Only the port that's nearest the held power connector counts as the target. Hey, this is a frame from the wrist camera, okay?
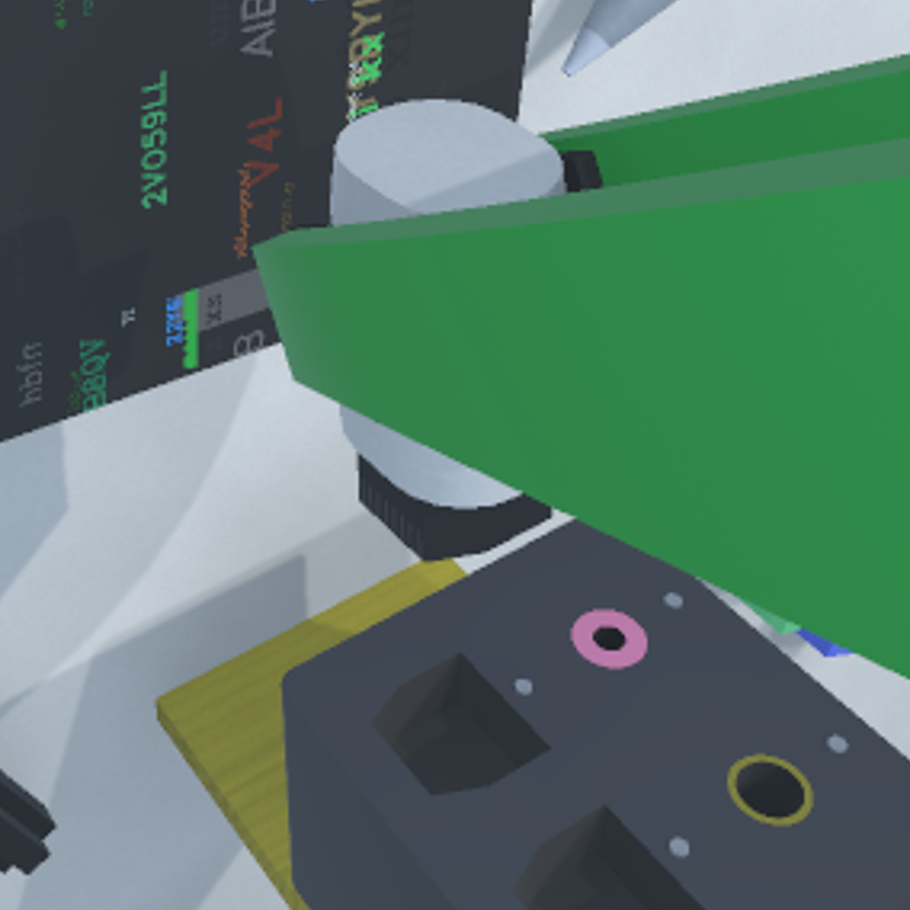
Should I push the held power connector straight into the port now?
No. Swing the held power connector's tail end 2° closer to the camera, pivoting on its leading end. Shift the held power connector 1.4 mm right and 1.7 mm closer to the camera. Then push it straight in.
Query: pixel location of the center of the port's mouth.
[453, 728]
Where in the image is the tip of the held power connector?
[447, 504]
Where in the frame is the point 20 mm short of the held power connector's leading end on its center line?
[447, 351]
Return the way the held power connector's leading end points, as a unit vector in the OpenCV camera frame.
[0.09, 0.85, 0.52]
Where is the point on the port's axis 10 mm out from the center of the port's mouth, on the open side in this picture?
[455, 670]
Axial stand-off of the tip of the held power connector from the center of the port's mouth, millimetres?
33.9 mm
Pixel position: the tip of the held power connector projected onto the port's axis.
[461, 517]
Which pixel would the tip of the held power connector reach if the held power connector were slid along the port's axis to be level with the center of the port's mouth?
[441, 714]
